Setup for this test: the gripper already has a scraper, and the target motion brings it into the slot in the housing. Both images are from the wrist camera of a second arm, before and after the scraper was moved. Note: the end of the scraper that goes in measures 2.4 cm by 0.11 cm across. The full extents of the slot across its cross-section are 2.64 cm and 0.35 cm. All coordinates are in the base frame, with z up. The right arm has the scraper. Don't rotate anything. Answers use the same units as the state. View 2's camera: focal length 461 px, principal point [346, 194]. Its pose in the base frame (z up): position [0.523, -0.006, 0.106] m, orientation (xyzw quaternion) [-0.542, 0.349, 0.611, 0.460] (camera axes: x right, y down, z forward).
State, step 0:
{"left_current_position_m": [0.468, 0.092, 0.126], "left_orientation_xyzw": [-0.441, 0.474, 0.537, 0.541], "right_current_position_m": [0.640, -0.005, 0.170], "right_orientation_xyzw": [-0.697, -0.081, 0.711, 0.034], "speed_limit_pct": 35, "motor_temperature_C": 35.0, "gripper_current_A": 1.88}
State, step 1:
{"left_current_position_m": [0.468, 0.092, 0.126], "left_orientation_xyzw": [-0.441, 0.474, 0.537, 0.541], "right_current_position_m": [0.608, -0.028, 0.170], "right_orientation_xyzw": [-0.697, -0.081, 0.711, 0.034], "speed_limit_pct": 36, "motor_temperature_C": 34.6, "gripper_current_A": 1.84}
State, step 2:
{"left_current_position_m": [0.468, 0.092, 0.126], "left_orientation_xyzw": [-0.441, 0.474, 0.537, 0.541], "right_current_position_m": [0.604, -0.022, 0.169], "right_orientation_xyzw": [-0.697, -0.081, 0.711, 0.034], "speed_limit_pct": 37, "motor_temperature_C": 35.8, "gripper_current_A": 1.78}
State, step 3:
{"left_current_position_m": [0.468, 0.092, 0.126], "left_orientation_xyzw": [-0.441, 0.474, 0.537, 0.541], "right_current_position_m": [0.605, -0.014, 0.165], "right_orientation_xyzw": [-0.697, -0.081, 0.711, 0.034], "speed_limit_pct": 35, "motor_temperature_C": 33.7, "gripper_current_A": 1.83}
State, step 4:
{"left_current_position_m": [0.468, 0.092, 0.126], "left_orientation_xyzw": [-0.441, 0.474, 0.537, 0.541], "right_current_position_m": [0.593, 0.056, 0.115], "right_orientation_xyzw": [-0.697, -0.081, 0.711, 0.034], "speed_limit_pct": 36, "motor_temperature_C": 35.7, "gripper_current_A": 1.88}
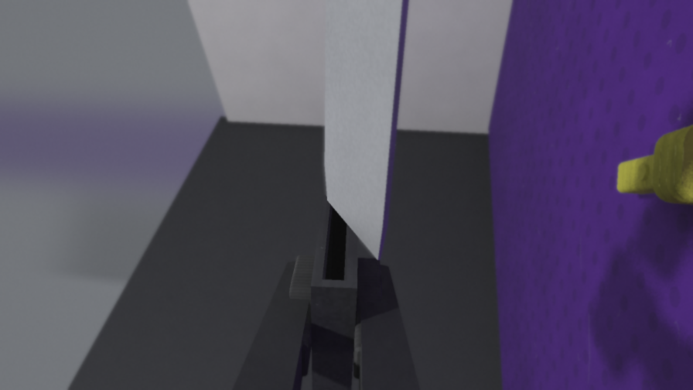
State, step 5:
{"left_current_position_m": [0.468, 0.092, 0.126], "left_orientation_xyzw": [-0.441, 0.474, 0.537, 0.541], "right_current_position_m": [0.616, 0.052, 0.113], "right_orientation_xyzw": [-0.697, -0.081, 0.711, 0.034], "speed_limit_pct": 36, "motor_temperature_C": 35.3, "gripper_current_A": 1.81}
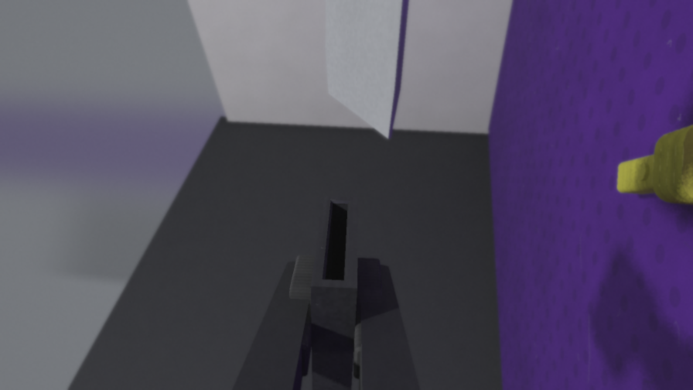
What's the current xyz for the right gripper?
[0.616, 0.052, 0.113]
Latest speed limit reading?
36%
